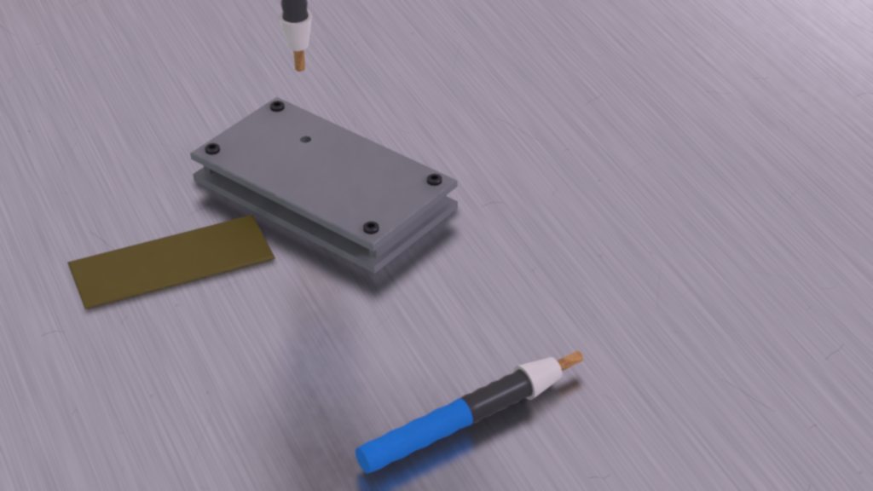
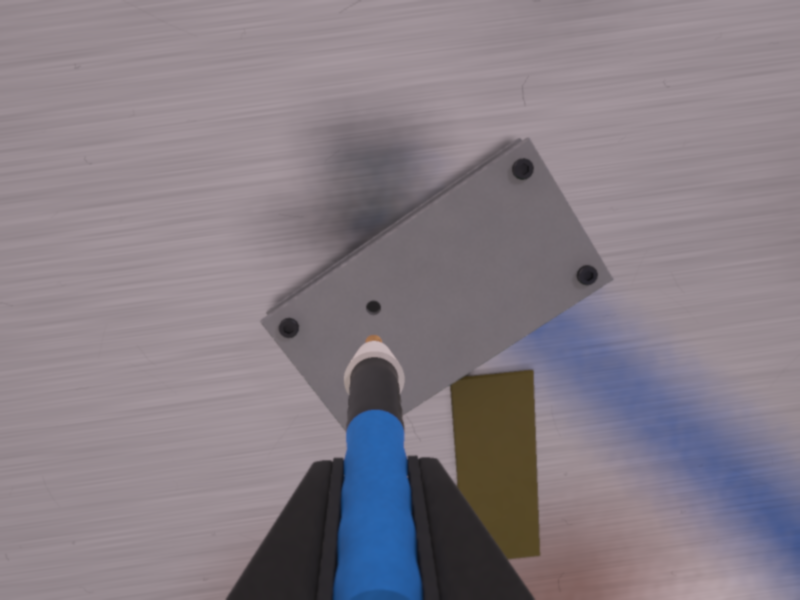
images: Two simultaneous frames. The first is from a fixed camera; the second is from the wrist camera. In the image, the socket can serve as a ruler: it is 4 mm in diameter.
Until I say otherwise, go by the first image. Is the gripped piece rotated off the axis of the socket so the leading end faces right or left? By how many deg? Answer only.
Right, 1°
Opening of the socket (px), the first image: (305, 139)
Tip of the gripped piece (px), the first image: (300, 68)
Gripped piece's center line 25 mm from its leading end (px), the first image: (294, 4)
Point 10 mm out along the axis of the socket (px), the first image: (303, 115)
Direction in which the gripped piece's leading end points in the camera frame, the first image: [0.03, 0.77, 0.63]
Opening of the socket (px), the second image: (373, 307)
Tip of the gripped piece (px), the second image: (373, 342)
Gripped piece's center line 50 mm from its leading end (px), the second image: (375, 466)
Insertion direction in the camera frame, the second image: [-0.04, -0.25, 0.97]
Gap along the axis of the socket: 29.1 mm
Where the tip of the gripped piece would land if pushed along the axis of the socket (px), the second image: (373, 307)
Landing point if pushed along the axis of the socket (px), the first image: (306, 139)
